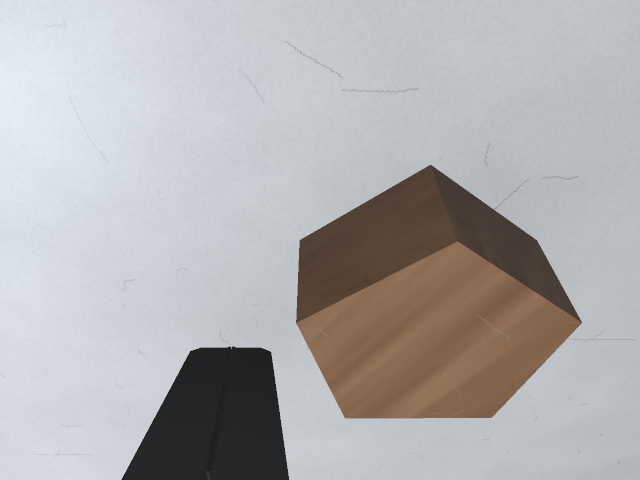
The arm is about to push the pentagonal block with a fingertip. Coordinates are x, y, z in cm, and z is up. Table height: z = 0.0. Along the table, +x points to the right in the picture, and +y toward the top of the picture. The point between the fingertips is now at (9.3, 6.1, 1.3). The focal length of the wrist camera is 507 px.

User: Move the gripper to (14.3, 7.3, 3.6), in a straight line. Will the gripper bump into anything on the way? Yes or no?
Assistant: Yes
